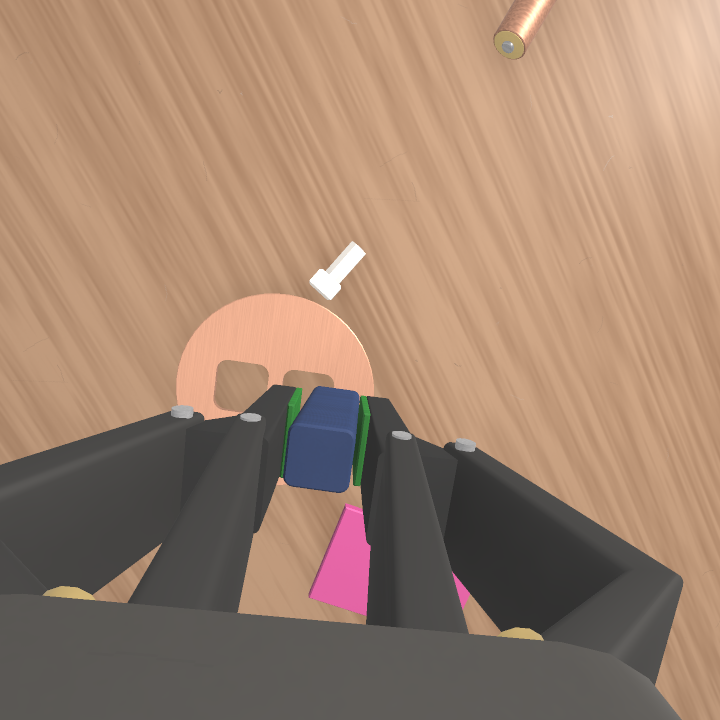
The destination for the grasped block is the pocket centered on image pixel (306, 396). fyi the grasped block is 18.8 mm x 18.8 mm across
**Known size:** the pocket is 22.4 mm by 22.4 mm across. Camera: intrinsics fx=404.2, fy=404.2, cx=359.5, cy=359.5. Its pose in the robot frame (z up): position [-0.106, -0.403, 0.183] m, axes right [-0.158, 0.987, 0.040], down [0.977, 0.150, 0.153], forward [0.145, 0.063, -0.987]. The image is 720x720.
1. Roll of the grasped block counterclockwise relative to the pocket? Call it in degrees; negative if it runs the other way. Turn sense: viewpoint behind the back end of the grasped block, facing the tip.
1
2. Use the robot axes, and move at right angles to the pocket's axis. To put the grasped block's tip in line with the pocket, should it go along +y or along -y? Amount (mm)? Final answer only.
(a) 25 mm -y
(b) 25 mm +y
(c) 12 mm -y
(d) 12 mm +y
c
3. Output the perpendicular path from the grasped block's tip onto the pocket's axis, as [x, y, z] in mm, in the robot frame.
[0.5, -12.5, 0.0]
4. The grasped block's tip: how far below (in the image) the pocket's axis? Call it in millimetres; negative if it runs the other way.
1
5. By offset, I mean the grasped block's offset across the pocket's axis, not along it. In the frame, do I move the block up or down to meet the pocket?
up
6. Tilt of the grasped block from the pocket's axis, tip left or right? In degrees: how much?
Right, 4 degrees
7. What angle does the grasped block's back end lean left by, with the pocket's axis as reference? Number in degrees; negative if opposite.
4
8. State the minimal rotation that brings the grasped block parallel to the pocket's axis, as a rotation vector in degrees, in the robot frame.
[-4, 0, 0]
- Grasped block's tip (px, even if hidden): (334, 410)
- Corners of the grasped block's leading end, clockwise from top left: (315, 386), (358, 392), (352, 434), (309, 428)
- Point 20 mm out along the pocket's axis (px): (302, 409)
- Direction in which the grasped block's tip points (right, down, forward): [0.02, -0.14, 0.99]
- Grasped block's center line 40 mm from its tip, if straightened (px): (330, 447)
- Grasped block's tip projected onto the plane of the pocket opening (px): (335, 399)
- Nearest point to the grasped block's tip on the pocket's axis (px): (302, 407)
